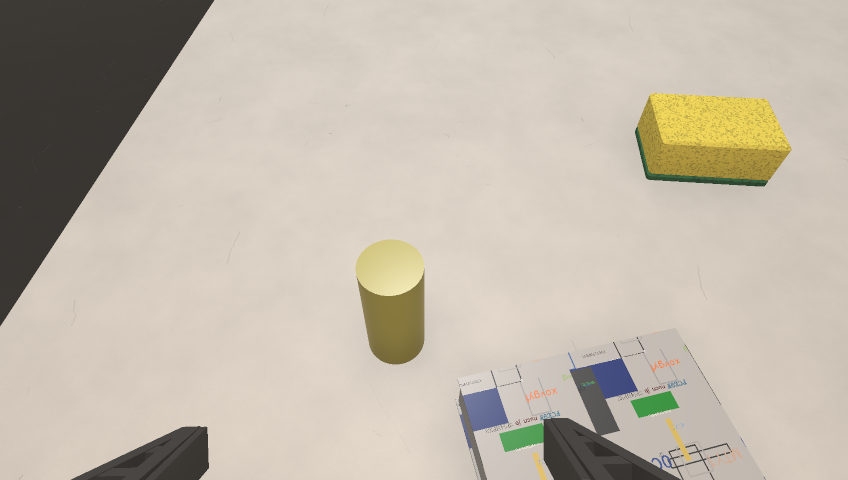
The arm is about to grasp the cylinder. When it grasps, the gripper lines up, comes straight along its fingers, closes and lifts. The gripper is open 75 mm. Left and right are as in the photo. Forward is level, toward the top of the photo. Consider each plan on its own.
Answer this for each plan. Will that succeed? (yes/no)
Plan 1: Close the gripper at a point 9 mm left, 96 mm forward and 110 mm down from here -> no
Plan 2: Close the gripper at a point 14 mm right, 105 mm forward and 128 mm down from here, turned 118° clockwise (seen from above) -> yes
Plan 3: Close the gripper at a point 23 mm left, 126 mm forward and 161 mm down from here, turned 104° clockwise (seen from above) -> no
